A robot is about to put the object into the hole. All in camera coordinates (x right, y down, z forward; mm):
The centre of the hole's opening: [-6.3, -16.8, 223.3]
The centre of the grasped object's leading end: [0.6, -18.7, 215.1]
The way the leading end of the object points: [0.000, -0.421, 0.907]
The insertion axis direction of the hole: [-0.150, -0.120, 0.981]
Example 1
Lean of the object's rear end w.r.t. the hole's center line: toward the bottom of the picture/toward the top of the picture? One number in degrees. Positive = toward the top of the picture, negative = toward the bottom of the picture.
-18

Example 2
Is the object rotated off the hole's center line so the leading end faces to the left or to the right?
Right

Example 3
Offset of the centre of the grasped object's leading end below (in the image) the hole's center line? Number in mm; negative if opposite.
-2.9

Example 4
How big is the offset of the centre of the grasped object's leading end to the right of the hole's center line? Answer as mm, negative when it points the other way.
5.6
